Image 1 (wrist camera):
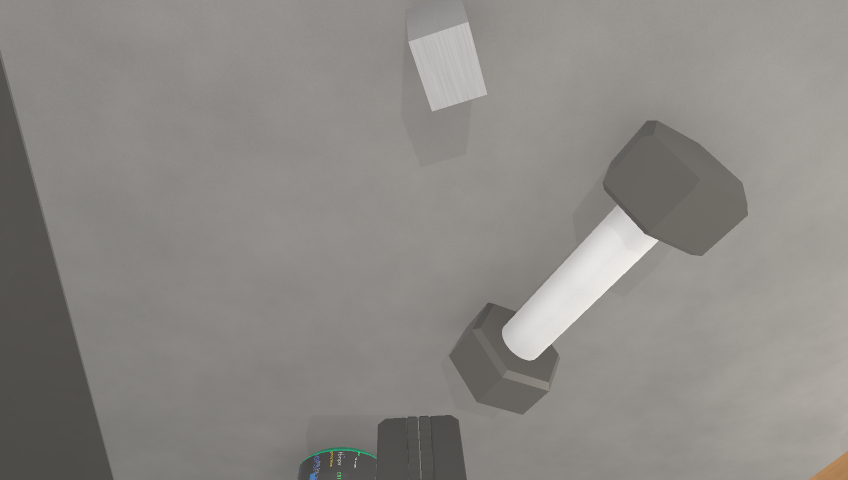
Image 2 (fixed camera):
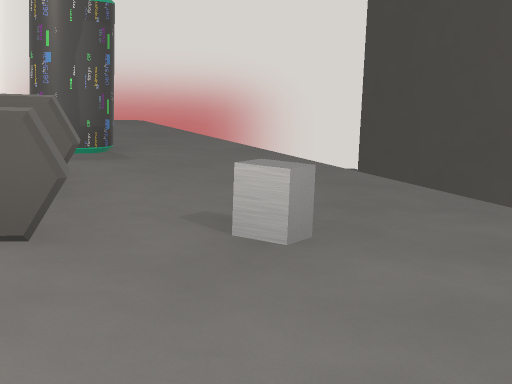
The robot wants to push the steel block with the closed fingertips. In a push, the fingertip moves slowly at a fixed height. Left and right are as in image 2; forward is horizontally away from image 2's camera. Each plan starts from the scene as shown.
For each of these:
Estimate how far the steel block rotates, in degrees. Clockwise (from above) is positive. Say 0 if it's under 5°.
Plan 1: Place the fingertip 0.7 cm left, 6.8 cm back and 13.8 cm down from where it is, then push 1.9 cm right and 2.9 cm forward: -50
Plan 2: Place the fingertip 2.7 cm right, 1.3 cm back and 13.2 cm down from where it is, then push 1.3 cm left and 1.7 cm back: 23
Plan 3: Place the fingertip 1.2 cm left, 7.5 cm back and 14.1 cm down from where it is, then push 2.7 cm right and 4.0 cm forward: -62
